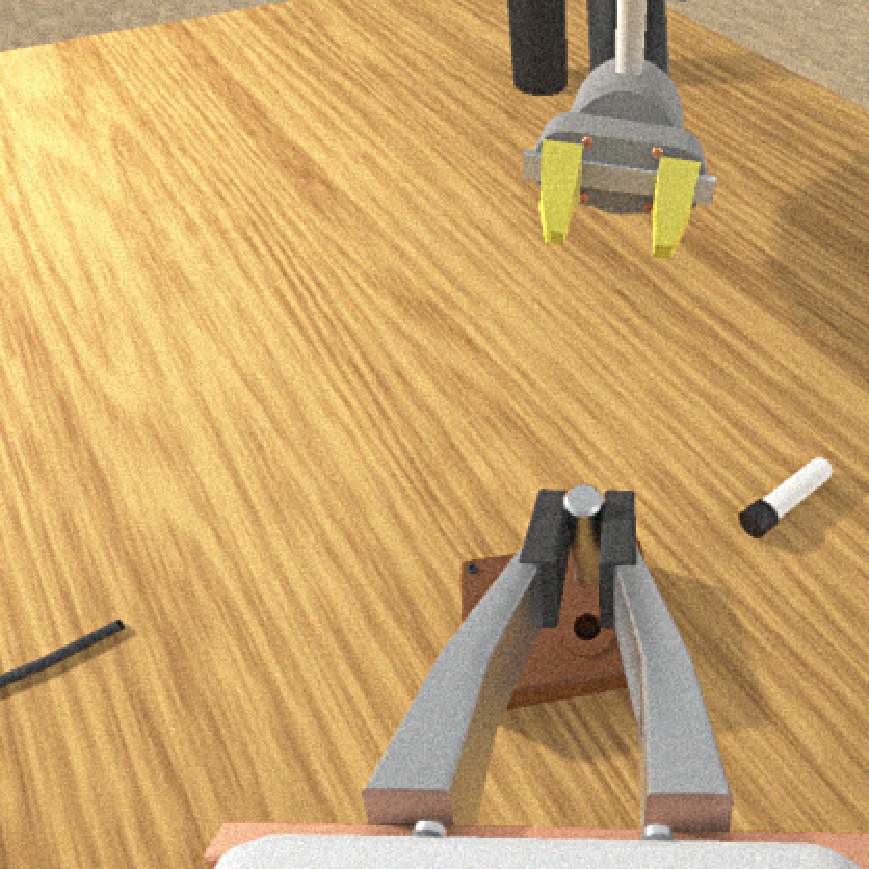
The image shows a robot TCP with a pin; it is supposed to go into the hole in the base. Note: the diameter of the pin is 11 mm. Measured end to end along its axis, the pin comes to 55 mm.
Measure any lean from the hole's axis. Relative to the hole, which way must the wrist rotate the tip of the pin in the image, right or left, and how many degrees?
Left, 3 degrees
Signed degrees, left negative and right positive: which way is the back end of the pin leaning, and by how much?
-3°
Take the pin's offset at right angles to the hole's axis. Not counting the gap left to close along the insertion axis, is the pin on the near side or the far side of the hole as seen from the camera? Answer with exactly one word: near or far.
far
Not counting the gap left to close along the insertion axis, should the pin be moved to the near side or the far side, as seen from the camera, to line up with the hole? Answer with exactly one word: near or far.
near
